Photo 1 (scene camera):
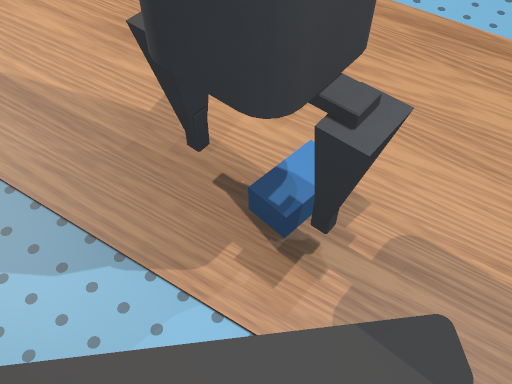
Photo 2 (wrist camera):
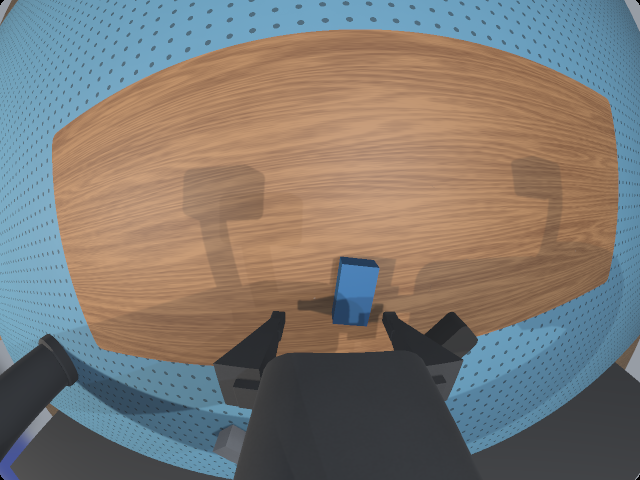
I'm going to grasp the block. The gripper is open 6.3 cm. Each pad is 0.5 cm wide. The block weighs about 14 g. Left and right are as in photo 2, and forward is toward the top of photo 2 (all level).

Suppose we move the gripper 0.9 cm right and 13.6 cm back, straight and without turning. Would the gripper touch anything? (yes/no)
yes

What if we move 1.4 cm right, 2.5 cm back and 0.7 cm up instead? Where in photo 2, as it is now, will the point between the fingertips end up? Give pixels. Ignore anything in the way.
[355, 353]
